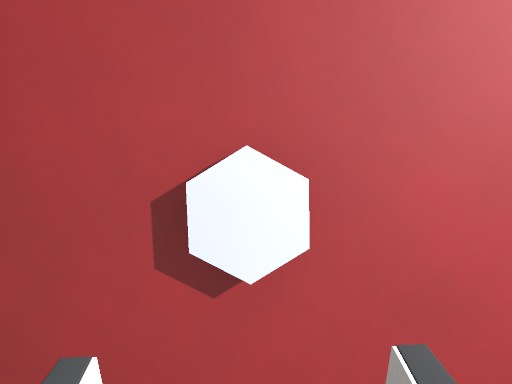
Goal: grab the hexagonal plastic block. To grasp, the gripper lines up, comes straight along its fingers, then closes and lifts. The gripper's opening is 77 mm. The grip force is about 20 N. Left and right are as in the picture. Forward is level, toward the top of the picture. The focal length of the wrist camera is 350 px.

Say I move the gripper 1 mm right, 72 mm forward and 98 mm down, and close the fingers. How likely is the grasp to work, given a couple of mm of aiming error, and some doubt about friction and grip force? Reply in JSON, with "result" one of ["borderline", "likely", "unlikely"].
{"result": "unlikely"}

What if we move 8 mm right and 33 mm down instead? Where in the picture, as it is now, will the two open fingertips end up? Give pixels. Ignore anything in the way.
(162, 319) and (373, 312)
